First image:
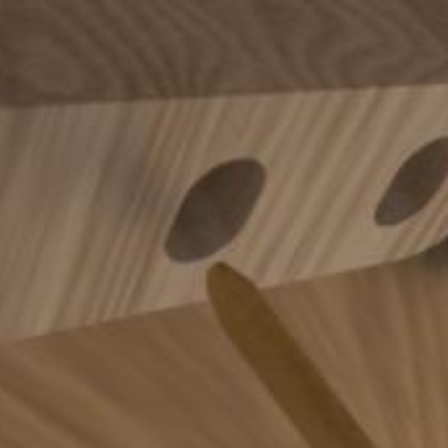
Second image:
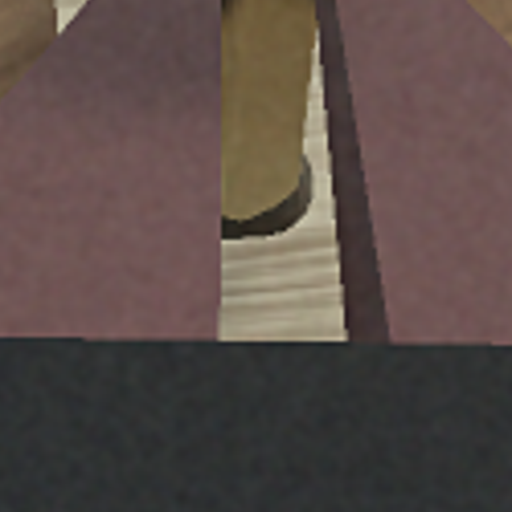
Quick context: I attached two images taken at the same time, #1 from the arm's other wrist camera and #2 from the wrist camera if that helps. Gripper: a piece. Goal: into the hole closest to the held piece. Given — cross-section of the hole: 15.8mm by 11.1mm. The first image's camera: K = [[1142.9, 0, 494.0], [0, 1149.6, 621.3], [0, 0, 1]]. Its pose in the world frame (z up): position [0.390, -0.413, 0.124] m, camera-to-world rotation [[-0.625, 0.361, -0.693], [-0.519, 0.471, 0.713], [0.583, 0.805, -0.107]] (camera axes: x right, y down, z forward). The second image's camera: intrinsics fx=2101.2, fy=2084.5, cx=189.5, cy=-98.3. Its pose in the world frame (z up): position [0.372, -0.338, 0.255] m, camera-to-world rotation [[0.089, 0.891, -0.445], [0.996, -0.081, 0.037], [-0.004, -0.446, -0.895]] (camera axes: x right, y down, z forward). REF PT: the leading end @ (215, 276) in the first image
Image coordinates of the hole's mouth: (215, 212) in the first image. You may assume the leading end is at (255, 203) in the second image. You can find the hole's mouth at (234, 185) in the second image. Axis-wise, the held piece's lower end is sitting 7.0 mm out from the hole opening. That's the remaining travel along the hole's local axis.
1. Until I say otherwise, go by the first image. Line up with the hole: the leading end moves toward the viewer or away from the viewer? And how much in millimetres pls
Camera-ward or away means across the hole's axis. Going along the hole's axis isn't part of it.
Away, 1.9 mm

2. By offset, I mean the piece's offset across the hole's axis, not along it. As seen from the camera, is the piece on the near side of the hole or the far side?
near

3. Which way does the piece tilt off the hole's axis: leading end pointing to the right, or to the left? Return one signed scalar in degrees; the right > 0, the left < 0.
-1

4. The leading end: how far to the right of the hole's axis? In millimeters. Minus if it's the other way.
-4.1

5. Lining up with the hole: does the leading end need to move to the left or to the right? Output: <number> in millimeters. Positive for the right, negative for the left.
4.1

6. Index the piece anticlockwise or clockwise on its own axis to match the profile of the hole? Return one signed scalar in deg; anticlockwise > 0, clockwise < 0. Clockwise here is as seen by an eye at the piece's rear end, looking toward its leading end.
-21

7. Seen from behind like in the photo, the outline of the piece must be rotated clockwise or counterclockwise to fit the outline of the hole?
clockwise

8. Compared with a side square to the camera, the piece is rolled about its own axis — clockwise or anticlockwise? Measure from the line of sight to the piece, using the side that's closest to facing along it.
Clockwise
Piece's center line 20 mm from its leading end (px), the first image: (322, 421)
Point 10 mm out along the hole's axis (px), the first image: (265, 282)
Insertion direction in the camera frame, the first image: [-0.58, -0.81, 0.11]
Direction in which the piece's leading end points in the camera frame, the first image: [-0.60, -0.80, 0.09]
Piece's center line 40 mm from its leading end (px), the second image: (265, 31)
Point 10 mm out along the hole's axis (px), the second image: (236, 151)
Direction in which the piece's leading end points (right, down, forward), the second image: [0.01, 0.47, 0.89]
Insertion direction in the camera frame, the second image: [0.00, 0.45, 0.90]
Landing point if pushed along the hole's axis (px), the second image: (253, 225)
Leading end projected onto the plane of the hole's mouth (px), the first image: (179, 226)
